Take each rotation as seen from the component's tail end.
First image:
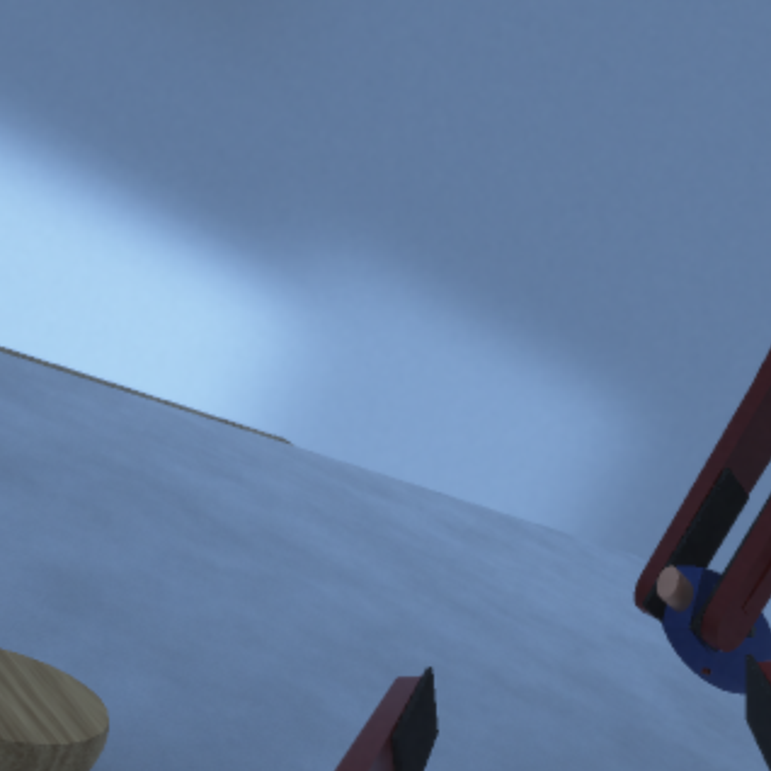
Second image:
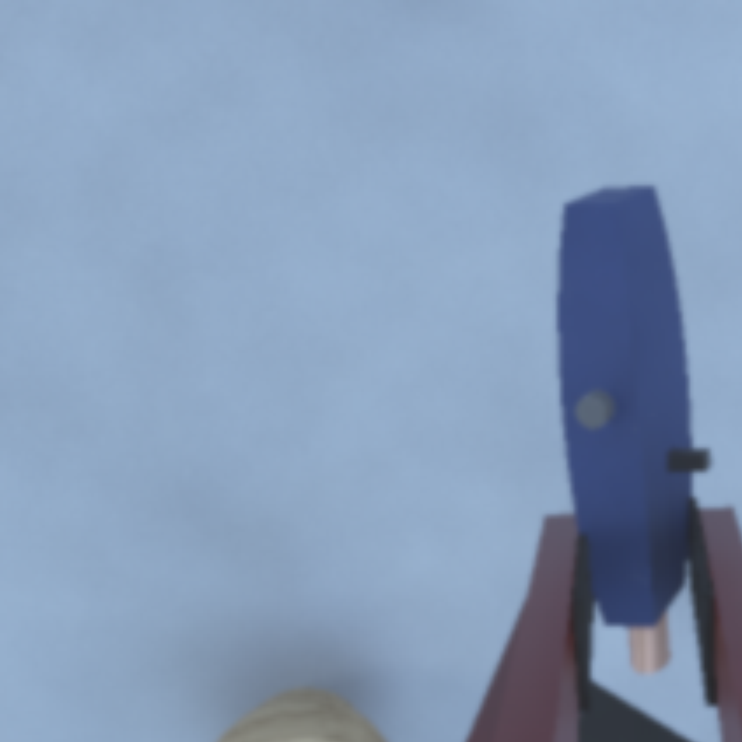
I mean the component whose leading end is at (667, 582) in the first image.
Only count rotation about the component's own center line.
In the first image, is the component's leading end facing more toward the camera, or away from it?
Toward
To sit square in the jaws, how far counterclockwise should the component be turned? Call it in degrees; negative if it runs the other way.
19
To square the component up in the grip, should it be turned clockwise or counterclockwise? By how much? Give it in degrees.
Counterclockwise, 19°
